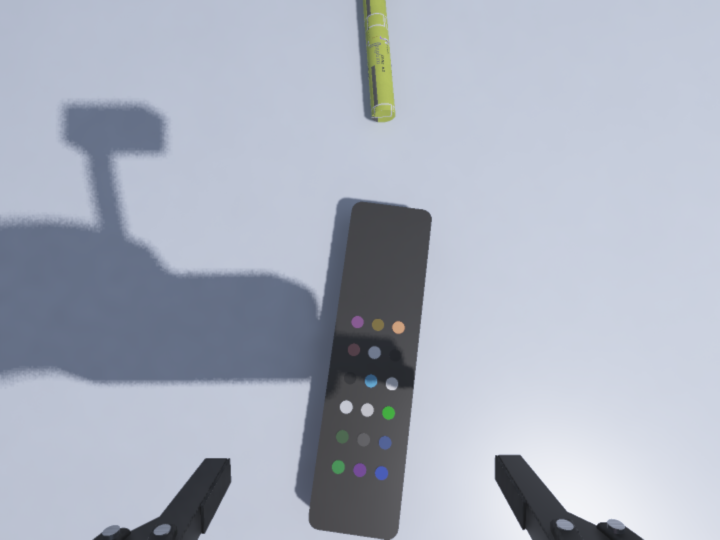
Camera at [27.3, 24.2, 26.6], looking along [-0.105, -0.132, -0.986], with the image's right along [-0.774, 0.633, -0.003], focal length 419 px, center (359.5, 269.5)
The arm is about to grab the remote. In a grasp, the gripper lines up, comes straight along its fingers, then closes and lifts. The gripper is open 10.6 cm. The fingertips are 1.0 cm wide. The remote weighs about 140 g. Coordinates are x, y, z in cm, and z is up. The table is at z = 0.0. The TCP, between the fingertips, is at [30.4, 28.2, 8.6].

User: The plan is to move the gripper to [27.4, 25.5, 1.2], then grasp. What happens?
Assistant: It's held firmly, and lifts cleanly.

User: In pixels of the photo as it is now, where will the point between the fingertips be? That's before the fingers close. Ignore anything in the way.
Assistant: [372, 360]
